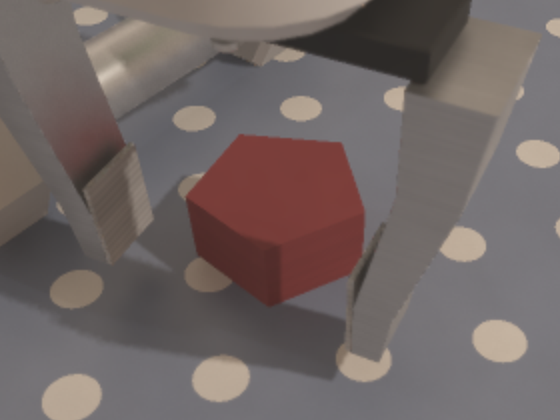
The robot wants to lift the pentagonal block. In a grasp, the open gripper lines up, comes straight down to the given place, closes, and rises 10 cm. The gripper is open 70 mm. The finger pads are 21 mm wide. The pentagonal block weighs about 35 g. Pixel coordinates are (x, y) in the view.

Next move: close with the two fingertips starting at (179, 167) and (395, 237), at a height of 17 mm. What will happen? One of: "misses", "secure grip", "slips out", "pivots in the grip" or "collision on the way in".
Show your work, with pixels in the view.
Way in: clear.
The fingers overlap it by 5 mm from their tips.
Width at the pads: 47 mm
Once gripped, the pads press on it head-on.
Weight: about 35 g
Center of mass: (281, 215), 1 mm horizontally from the middle of where it's gripped
The pads can hold that.
Answer: secure grip
